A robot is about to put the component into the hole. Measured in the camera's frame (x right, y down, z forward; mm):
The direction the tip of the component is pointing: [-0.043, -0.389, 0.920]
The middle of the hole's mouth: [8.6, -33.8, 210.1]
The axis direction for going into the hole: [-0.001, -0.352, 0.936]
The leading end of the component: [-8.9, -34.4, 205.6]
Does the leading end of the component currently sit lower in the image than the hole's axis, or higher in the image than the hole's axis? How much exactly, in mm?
2.2 mm higher
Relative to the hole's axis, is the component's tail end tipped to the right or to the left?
Right
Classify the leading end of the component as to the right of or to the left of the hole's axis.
Left
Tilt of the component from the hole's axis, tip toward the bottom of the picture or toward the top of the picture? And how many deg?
2° up
